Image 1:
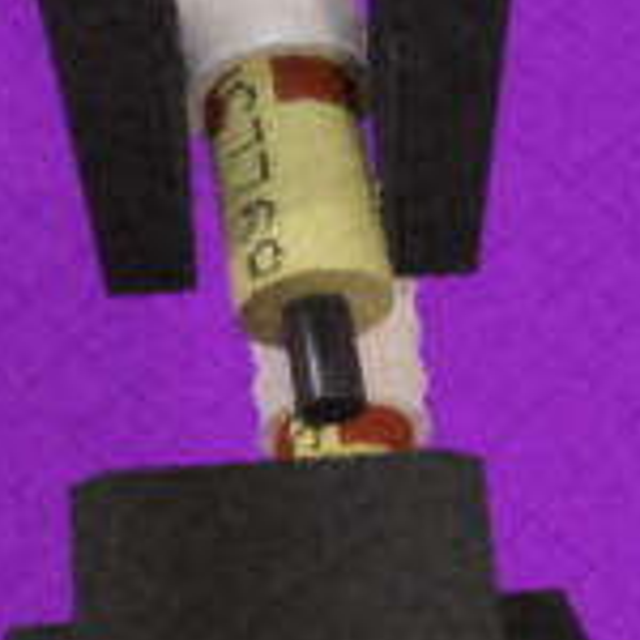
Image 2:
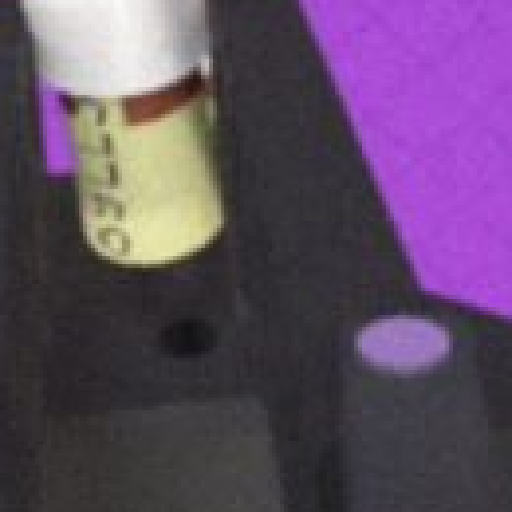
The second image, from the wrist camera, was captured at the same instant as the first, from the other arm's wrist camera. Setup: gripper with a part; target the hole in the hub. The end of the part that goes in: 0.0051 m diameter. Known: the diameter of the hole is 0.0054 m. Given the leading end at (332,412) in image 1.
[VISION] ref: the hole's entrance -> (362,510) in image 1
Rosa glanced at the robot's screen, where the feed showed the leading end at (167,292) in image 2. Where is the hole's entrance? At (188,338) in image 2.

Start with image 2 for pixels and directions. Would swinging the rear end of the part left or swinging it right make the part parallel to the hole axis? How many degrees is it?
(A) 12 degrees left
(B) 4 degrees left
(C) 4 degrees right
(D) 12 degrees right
C
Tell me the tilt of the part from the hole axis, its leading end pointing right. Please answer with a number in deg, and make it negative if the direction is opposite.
4
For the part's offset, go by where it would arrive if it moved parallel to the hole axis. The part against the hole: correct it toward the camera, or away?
away
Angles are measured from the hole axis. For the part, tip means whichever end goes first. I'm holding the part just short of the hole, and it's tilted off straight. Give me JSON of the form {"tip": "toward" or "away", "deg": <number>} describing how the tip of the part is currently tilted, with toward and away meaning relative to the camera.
{"tip": "away", "deg": 3}
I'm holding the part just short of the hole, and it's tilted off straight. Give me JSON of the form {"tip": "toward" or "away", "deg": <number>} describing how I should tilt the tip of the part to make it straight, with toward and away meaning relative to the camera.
{"tip": "toward", "deg": 3}
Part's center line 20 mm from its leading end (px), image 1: (291,166)
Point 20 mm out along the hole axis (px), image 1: (340,264)
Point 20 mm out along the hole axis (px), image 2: (174,147)
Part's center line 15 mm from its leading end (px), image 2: (142,150)
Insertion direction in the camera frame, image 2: [0.04, 0.85, 0.52]
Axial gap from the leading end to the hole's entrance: 0.68 cm
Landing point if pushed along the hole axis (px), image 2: (172,354)
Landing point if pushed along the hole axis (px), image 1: (340,499)
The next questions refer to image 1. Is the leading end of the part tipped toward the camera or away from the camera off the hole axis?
Away
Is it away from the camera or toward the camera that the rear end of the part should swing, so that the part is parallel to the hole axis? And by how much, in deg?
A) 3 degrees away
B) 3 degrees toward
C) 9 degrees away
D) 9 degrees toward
A
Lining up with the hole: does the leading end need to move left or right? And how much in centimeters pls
Right, 0.15 cm
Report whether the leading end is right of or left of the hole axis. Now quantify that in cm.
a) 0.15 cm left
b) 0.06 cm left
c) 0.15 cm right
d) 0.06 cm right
a
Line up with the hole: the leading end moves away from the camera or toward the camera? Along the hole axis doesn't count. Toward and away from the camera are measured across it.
Away
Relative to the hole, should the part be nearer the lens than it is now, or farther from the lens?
Farther
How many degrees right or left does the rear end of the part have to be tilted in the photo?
4° right.
